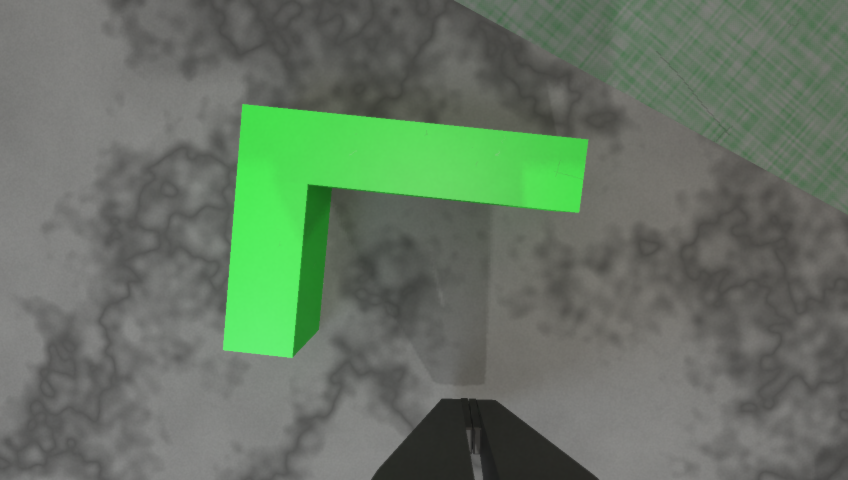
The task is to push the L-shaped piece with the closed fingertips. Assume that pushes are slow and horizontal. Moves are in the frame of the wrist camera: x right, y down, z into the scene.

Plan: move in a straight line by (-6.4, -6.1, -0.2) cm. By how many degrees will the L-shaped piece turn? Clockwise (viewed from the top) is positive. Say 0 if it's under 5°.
44

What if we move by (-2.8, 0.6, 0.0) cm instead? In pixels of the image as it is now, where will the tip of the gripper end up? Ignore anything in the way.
(375, 429)
